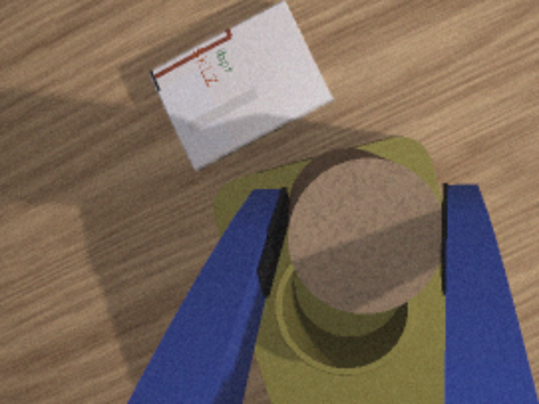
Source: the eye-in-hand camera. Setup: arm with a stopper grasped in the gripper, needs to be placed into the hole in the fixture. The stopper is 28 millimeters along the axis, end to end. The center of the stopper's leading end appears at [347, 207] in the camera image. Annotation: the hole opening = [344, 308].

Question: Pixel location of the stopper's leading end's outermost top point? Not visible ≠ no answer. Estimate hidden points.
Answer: [348, 148]
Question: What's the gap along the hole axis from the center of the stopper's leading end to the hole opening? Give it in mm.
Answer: Unclear from nearly end-on: probably 0 to 19 mm. A side view would help.
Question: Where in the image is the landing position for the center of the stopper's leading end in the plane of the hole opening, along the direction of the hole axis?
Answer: [348, 206]
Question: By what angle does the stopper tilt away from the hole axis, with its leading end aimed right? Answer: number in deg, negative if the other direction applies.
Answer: -9.7
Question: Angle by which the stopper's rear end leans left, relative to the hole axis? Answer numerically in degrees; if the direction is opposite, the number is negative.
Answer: -9.7
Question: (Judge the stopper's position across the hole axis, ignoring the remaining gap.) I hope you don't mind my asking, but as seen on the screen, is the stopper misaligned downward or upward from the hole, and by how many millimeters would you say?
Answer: Upward, 23 mm
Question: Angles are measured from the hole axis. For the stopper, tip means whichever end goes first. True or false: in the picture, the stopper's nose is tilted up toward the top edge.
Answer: True
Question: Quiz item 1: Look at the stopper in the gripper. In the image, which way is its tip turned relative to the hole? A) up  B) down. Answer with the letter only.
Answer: A
